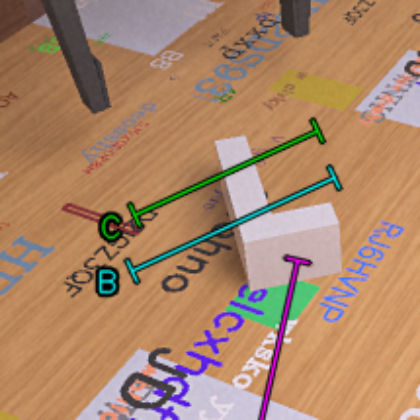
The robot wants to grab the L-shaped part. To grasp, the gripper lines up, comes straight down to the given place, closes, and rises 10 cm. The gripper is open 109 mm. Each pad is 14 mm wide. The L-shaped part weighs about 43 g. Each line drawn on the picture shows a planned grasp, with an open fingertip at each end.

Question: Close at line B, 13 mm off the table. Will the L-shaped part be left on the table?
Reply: No.
